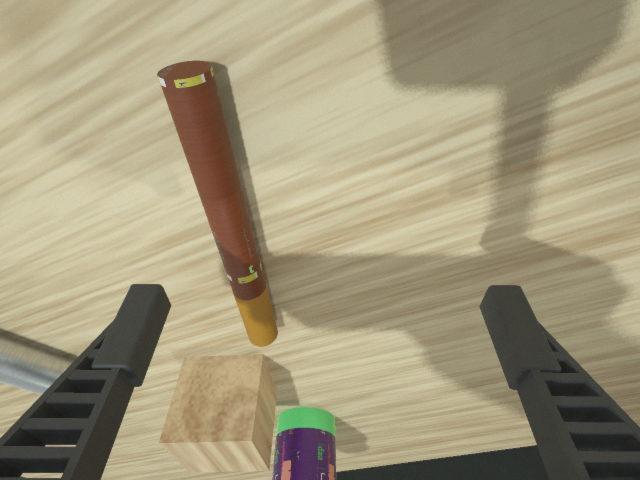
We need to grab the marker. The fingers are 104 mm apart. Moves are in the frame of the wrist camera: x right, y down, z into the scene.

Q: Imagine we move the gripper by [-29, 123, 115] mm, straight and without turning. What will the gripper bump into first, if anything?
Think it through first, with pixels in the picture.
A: Path of the gripper's tip: [324, 295] to [276, 462]
Height above the table: 46 mm to 46 mm
After 115 mm, a finger hits the cube at [186, 442].
Answer: The cube

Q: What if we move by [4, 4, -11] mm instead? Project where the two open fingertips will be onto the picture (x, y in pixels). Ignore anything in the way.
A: [166, 315] and [512, 316]

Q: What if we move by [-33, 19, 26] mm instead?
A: [112, 332] and [372, 333]
